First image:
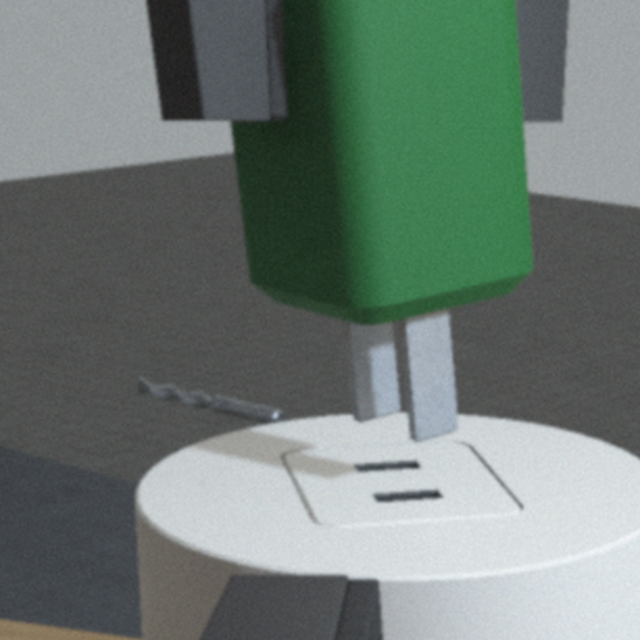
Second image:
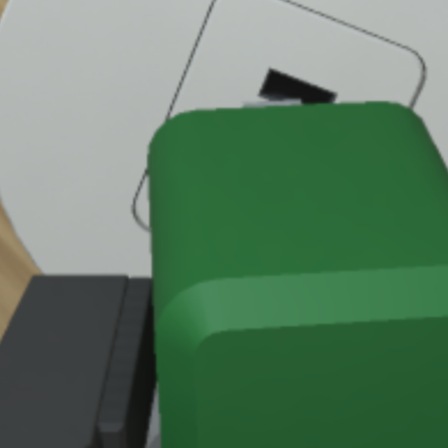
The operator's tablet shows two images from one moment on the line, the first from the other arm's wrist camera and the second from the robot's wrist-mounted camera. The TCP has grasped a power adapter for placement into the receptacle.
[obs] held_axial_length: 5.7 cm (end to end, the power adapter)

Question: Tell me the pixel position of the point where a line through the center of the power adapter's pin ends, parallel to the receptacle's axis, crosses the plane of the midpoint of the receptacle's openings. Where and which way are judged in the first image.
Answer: (405, 481)

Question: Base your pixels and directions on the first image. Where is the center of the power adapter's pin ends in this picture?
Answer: (405, 426)

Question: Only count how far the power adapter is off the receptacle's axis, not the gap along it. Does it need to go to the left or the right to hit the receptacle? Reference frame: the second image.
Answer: right

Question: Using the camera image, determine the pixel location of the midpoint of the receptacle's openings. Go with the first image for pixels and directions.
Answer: (397, 480)

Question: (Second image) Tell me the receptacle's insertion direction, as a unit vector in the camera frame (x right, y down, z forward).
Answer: [-0.05, -0.39, 0.92]

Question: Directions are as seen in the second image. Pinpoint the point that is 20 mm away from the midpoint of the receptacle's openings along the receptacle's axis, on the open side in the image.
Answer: (280, 210)

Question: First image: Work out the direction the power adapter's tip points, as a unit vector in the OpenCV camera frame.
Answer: [0.05, 0.94, 0.34]

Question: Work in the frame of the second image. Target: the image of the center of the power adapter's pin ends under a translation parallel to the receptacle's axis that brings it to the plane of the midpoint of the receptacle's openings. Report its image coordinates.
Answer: (271, 137)

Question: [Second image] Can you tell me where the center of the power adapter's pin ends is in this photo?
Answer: (272, 159)

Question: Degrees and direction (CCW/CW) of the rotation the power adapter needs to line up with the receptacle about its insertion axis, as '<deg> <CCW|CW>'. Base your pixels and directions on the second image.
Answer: 23 CW

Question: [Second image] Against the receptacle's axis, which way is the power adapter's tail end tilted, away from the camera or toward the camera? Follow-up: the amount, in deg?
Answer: 2 degrees away

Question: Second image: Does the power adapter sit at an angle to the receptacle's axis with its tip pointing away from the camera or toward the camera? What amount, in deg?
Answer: 2 degrees toward

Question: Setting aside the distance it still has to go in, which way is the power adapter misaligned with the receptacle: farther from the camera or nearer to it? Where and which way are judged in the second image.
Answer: Nearer

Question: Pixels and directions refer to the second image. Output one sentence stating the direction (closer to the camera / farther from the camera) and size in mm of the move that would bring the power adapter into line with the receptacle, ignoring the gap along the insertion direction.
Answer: Move it 1 mm farther from the camera.

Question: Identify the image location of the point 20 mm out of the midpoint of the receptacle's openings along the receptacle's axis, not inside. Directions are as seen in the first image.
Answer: (396, 327)

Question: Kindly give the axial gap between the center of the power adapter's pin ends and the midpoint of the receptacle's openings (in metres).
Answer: 0.007

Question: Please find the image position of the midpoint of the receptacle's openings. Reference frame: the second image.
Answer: (277, 143)

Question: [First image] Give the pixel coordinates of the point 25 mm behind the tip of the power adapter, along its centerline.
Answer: (386, 230)

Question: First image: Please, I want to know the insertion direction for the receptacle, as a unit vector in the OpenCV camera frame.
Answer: [-0.03, 0.95, 0.32]

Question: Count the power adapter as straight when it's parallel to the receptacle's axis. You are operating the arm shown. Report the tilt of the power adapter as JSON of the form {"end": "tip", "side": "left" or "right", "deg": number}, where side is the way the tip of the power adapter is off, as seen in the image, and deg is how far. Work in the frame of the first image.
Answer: {"end": "tip", "side": "right", "deg": 5}

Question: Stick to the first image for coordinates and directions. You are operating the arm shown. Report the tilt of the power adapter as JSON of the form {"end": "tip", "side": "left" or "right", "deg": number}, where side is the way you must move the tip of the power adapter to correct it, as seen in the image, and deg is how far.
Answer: {"end": "tip", "side": "left", "deg": 5}
